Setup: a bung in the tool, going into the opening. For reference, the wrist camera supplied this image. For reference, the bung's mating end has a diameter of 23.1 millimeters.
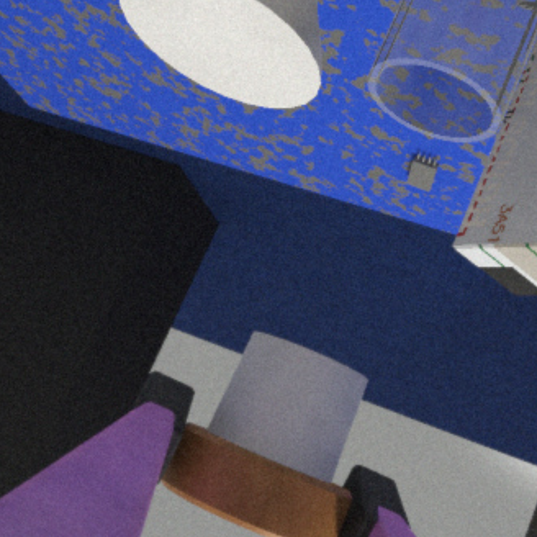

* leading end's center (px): (310, 356)
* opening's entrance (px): (432, 102)
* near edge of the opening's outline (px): (446, 72)
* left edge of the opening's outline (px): (375, 79)
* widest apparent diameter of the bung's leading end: 124 px
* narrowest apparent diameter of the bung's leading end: 12 px
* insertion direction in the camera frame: [0.40, -0.90, 0.20]
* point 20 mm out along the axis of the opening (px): (394, 192)
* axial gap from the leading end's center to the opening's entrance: 56 mm
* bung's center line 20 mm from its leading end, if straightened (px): (265, 461)
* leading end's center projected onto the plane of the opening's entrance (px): (425, 88)
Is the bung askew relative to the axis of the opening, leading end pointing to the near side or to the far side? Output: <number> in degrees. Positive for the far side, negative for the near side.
-5
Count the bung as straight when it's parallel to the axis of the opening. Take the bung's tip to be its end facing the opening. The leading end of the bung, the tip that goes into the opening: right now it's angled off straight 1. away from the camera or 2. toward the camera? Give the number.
2
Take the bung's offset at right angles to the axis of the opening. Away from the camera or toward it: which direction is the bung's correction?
Away from the camera.
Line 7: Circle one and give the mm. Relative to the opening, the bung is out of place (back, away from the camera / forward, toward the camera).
Forward, toward the camera, 4 mm
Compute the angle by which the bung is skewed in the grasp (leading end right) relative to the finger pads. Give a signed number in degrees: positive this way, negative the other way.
-2
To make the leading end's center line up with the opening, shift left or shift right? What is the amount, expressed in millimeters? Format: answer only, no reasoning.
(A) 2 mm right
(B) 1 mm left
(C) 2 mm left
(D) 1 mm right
A
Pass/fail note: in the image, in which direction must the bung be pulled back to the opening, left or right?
Right
